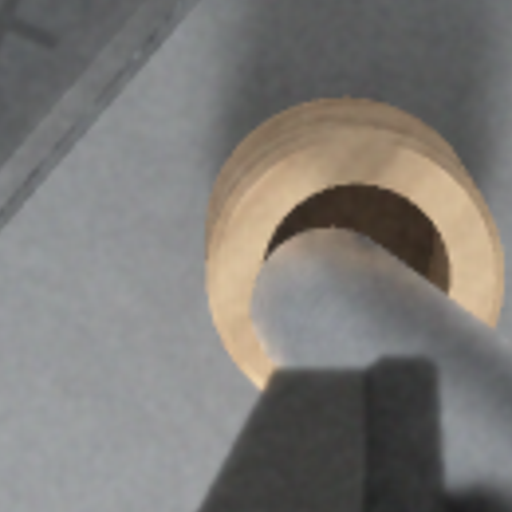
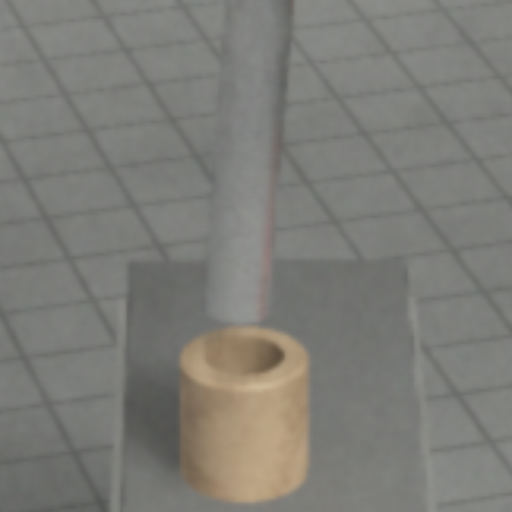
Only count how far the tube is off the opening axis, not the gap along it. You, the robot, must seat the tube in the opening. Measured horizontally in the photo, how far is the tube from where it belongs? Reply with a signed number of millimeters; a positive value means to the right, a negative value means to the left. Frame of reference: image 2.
-1 mm

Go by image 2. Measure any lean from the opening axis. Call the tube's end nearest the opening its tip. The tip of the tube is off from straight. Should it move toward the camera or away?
away

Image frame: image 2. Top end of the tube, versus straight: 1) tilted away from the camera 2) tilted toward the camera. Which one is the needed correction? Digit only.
2

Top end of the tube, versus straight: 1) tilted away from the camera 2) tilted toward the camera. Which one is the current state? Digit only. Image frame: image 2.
1

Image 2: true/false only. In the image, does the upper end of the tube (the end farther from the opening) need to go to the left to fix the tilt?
true

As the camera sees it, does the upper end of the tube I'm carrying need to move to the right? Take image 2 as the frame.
No

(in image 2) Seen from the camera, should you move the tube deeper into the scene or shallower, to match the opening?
Deeper
